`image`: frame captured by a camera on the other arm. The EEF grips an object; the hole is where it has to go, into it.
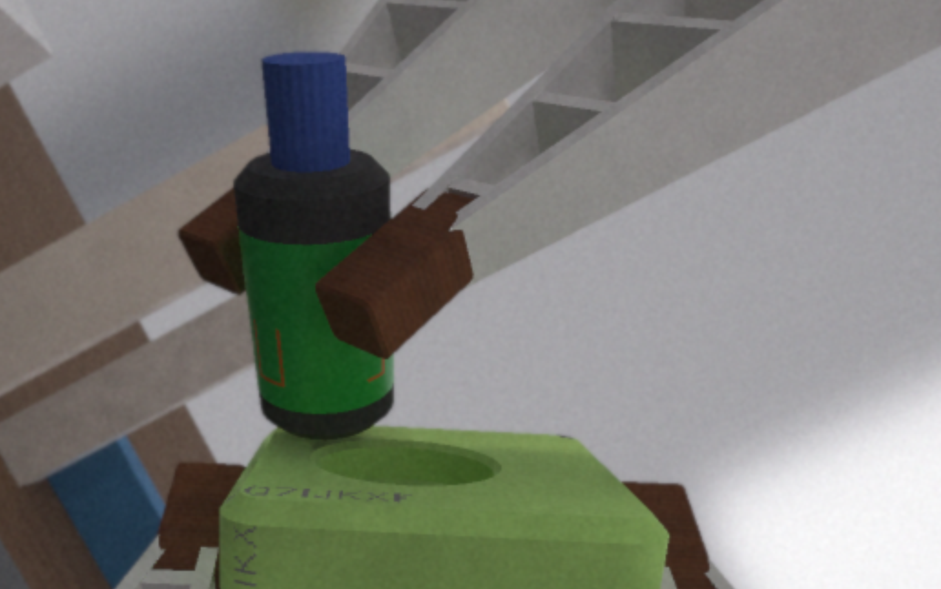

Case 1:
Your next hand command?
Tilt the object's tail end 4 deg right and 19 deg to the far side, pivoting on its leading end. Move the object 1.18 cm right and 1.38 cm to the near side. Then guide it straight in.
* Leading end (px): (328, 412)
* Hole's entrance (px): (405, 460)
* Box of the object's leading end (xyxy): [275, 388, 380, 439]
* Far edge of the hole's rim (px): (402, 441)
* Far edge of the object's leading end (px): (330, 387)
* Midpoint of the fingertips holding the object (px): (272, 291)
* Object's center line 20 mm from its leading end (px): (319, 288)
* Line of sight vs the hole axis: 77 deg
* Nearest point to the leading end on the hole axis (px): (407, 434)
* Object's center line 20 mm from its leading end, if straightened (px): (332, 279)
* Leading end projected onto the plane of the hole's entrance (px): (327, 436)
